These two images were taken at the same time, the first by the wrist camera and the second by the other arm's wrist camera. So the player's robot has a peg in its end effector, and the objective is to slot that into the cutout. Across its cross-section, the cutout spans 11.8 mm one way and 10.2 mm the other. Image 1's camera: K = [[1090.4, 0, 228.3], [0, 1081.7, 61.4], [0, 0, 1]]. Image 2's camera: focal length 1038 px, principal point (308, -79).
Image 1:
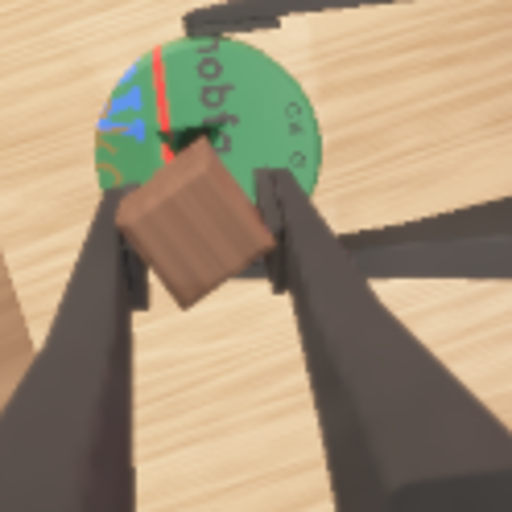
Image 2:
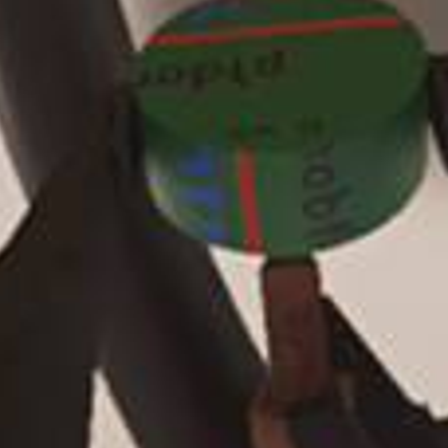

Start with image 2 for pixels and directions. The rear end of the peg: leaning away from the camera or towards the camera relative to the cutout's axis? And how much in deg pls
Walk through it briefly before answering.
Tip at (287, 253)
30 mm back along its center line: (300, 387)
If it were straight, that would be at (300, 387)
The difference has a component of 0.0 px towards the camera
At about 5.14 px/mm, that's 0.0 / 5.14 = 0.0 mm
Its rear end leans asin(0.0 / 30) = 0° that way
Final answer: 0°

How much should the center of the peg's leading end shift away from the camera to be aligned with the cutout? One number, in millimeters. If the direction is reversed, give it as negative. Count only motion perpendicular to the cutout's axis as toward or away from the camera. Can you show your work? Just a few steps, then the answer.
Tip at (287, 253), cutout at (278, 147)
Gap along the axis ≈ 20.9 mm
Pushed straight in, it lands at (277, 145)
Its miss has a component of 2.4 px away from the camera
Scale that way ≈ 4.5 px/mm
Offset = 2.4 / 4.5 = 0.5 mm
Final answer: -0.5

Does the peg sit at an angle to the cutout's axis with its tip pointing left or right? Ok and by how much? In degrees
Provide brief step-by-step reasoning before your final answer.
Tip at (287, 253)
30 mm back along its center line: (300, 387)
If it were straight, that would be at (300, 387)
The difference has a component of 0.0 px right
At about 6.03 px/mm, that's 0.0 / 6.03 = 0.0 mm
Its rear end leans asin(0.0 / 30) = 0° that way
Final answer: 0°

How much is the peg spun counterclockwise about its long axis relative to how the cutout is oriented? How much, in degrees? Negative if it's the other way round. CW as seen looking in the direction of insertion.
30
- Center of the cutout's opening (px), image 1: (191, 147)
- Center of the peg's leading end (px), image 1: (190, 168)
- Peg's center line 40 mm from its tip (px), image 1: (195, 228)
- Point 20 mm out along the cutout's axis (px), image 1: (193, 167)
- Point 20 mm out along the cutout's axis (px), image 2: (288, 251)
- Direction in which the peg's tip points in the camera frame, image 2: [-0.06, -0.89, -0.46]
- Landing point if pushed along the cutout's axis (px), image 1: (188, 147)
